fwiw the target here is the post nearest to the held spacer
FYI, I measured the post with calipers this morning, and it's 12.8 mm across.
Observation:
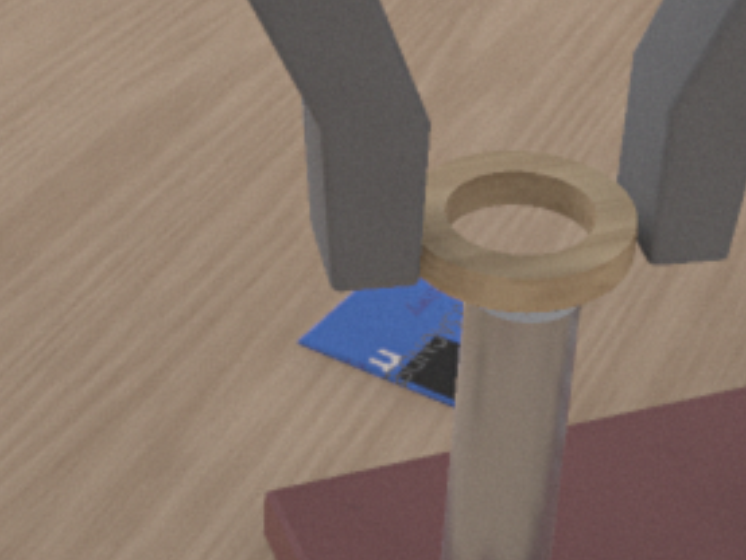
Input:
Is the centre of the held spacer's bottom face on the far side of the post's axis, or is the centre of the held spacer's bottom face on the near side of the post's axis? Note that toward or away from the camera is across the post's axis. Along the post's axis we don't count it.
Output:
Far side
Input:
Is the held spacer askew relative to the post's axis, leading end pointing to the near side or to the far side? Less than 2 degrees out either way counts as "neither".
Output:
neither
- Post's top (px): (524, 288)
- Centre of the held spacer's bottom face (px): (518, 246)
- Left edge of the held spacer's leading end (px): (403, 236)
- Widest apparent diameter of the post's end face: 117 px
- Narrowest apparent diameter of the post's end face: 67 px
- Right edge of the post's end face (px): (582, 294)
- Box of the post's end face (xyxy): [465, 255, 582, 322]
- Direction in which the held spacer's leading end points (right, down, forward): [-0.06, 0.89, 0.44]
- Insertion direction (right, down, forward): [-0.09, 0.89, 0.44]
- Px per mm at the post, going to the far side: 5.3
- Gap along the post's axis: 2.6 mm
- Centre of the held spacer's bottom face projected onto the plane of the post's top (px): (516, 265)
